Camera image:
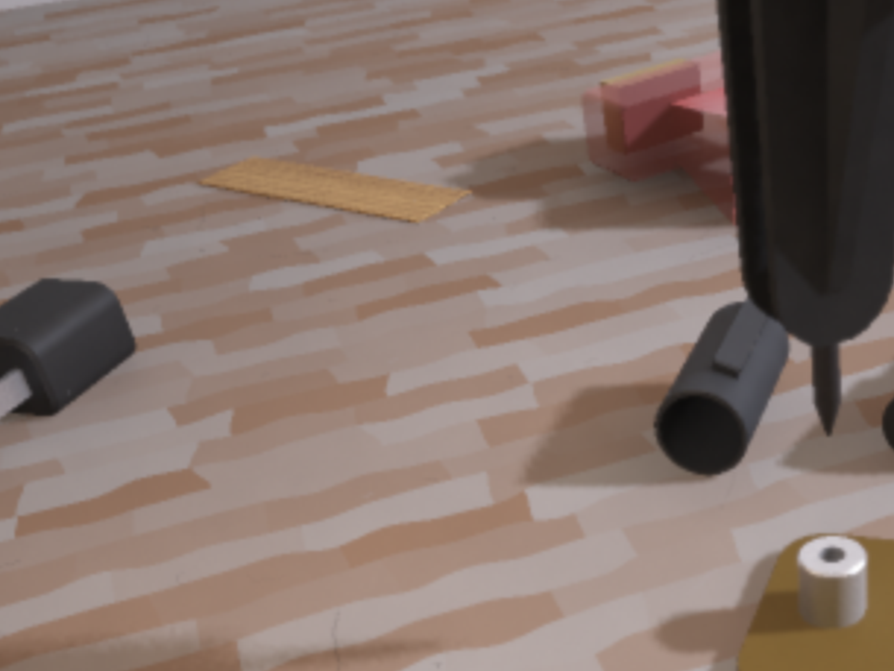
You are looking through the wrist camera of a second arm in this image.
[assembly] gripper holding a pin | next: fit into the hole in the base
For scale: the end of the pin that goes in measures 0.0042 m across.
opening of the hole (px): (832, 554)
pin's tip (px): (828, 435)
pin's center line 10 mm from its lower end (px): (826, 380)
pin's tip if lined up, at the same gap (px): (831, 441)
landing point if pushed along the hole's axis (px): (829, 548)
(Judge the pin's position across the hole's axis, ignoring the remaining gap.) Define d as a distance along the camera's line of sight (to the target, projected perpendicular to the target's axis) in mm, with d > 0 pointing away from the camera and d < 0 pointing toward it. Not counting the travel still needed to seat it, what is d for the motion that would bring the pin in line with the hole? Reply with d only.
-1.8
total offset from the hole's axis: 0.0018 m
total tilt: 6°
